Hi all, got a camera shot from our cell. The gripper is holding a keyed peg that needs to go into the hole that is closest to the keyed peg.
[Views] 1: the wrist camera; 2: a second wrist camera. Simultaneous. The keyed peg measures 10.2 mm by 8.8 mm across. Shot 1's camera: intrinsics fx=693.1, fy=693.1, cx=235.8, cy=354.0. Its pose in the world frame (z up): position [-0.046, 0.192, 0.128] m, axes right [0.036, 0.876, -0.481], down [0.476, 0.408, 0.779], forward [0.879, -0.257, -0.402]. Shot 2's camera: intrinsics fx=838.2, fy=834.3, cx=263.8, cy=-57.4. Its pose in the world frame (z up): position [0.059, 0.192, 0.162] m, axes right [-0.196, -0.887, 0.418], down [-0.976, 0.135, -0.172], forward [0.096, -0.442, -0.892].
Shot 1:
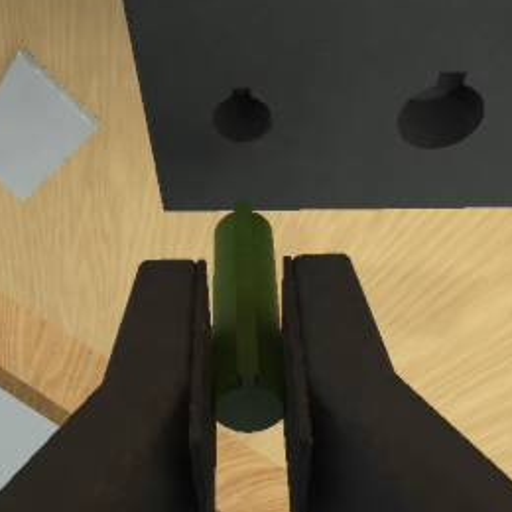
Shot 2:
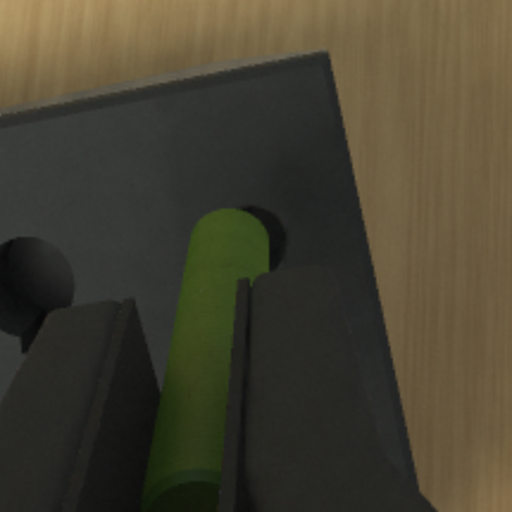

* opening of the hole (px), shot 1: (241, 121)
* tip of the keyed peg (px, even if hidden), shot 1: (243, 233)
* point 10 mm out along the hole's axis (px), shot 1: (240, 170)
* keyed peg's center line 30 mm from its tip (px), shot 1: (248, 377)
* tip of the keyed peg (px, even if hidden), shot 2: (229, 241)
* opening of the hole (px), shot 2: (251, 243)
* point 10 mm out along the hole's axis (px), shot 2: (246, 265)
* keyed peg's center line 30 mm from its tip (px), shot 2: (206, 465)
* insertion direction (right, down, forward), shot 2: [0.05, 0.09, 0.99]
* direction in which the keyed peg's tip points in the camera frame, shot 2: [0.02, -0.22, 0.98]
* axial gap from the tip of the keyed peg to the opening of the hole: 17.9 mm
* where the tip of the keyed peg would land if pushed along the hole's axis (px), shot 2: (241, 205)
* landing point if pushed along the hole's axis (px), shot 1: (244, 145)
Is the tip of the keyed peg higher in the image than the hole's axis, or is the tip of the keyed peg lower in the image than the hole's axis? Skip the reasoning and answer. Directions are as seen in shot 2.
higher
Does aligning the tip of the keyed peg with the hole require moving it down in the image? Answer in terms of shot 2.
yes
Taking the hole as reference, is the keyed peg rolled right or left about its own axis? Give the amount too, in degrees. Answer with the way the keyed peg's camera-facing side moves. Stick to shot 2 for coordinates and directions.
0.0°
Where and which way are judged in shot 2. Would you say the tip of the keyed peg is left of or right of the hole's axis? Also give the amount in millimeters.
left, 1.3 mm
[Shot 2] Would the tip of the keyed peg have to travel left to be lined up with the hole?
no
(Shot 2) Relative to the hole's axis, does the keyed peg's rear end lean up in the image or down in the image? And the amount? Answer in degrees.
down, 17.8°
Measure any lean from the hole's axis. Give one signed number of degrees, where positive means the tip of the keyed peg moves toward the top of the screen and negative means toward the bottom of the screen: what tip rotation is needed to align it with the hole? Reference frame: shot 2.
-17.8
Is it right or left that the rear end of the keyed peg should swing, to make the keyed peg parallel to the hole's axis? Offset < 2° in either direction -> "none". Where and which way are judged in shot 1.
none
